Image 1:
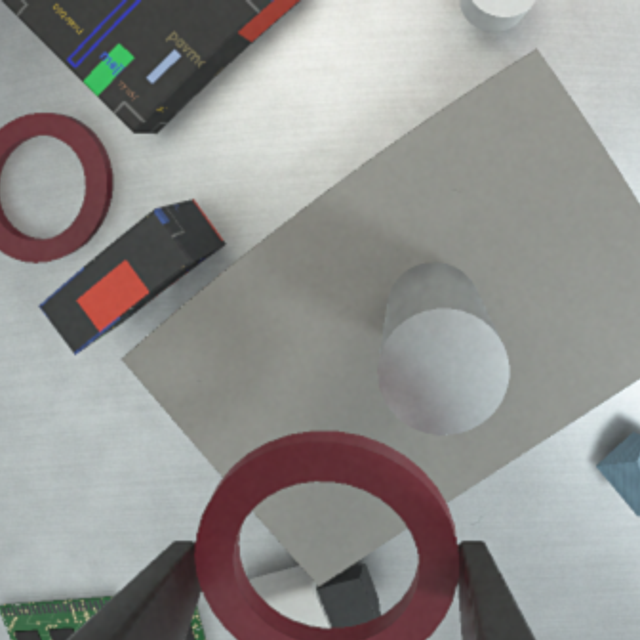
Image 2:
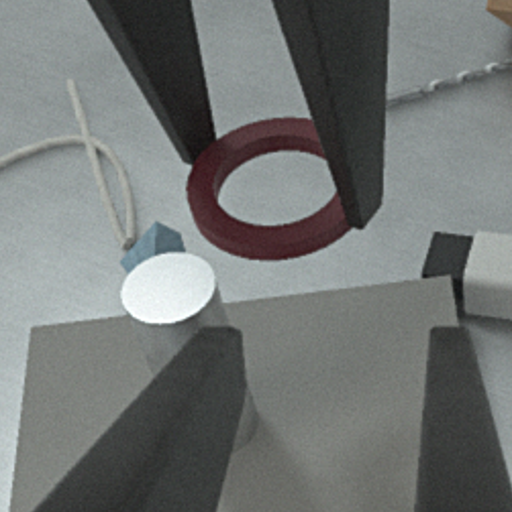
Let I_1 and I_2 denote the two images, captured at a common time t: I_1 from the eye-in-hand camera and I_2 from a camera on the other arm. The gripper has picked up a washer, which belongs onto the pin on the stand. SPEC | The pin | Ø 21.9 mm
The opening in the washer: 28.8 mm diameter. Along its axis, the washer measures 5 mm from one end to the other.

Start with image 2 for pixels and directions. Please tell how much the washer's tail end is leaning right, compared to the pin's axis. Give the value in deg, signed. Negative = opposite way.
0
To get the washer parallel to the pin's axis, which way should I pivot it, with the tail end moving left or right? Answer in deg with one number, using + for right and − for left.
0
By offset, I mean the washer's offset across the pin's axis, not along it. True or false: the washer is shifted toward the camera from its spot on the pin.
False
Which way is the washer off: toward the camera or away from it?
Away from the camera, 3.1 mm.
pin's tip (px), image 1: x=443, y=373
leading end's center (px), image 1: x=328, y=552
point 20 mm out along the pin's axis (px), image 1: x=449, y=411
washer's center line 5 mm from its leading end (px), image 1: x=325, y=567
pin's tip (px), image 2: x=168, y=287
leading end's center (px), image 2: x=280, y=194
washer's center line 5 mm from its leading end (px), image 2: x=277, y=179
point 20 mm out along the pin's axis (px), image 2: x=147, y=228
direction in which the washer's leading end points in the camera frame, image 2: [0.04, 0.61, 0.79]
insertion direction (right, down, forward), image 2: [0.04, 0.61, 0.79]
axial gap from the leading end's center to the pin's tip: 16.7 mm
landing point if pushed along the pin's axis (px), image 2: x=292, y=243
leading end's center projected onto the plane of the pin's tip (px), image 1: x=336, y=507
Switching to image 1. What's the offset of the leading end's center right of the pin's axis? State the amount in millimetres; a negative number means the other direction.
-16.6
